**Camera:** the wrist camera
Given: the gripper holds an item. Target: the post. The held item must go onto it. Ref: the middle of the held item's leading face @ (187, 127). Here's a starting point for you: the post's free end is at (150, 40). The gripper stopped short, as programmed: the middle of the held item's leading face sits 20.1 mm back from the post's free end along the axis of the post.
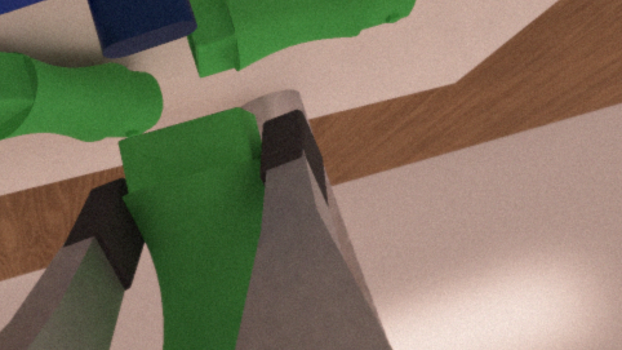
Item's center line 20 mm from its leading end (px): (208, 217)
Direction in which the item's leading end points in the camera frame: [-0.24, -0.96, 0.17]
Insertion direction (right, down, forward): [-0.31, -0.91, 0.26]
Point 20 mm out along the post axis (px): (176, 124)
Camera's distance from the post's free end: 17.6 cm
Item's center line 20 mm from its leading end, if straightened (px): (215, 214)
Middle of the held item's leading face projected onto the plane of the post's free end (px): (161, 44)
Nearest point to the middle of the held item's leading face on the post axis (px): (176, 124)
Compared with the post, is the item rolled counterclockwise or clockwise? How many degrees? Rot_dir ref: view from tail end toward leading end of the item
11.2 degrees counterclockwise
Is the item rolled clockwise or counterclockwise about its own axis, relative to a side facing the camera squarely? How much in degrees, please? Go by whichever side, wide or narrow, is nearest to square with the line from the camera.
16.1 degrees counterclockwise
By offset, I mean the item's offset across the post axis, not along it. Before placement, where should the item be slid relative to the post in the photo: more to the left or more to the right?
It should be slid more to the left.
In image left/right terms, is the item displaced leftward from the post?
No
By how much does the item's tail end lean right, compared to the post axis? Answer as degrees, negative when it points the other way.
-4.3
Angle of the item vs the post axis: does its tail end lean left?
Yes
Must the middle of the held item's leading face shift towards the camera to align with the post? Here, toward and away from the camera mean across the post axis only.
Yes
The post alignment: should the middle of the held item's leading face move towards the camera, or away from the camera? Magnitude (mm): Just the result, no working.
4 mm towards
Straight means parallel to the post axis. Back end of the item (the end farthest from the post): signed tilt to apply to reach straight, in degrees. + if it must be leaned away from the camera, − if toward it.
-6.0°
